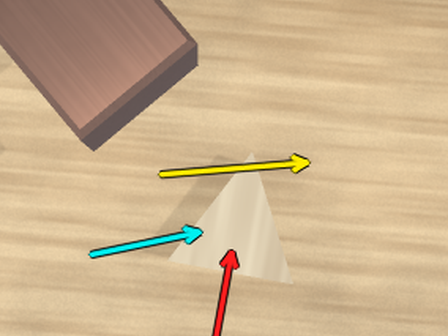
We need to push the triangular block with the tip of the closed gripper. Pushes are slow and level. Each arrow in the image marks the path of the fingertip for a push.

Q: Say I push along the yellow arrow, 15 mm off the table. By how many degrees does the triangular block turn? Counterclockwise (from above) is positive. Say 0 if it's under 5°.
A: -36
